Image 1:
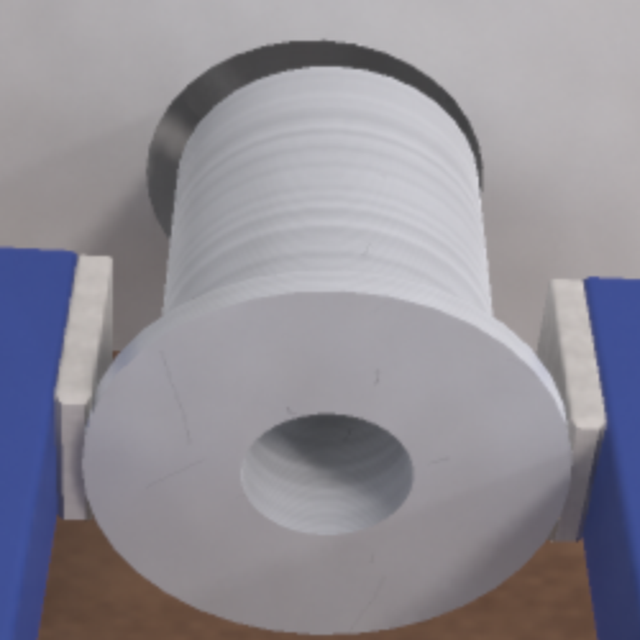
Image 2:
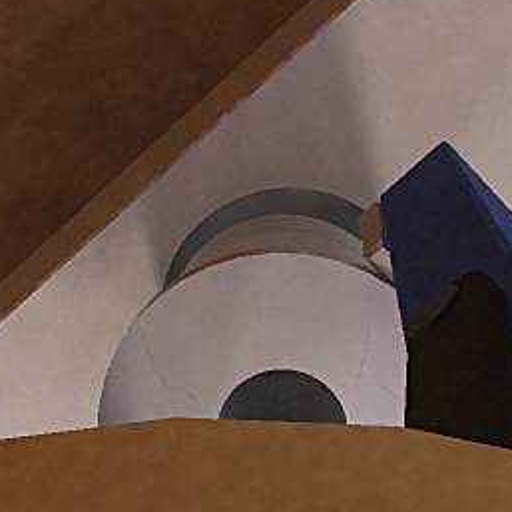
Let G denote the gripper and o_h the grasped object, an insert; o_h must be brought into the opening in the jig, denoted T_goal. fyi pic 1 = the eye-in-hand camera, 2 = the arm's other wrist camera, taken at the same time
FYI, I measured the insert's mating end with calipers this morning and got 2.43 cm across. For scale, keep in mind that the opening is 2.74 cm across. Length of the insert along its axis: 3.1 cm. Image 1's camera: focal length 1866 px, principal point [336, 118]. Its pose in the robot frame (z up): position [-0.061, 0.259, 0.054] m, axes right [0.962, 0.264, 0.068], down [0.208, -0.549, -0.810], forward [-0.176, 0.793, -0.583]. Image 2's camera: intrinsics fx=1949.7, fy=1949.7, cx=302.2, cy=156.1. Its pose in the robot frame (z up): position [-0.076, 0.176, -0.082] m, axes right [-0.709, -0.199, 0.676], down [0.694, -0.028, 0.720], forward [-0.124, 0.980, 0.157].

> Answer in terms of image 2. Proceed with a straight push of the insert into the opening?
Yes. It's lined up and straight, so guide it straight in.
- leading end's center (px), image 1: [327, 191]
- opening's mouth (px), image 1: [314, 180]
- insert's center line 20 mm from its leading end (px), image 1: [327, 362]
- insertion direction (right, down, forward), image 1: [0.00, -0.58, 0.81]
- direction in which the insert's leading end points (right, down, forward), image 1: [0.00, -0.58, 0.81]
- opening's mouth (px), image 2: [290, 314]
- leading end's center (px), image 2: [284, 327]
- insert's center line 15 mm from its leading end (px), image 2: [283, 373]
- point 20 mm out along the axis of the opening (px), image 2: [290, 375]
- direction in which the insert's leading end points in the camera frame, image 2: [0.00, -0.21, 0.98]
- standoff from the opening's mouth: 1.6 mm
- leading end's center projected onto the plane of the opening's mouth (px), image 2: [284, 322]
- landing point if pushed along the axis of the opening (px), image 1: [327, 178]
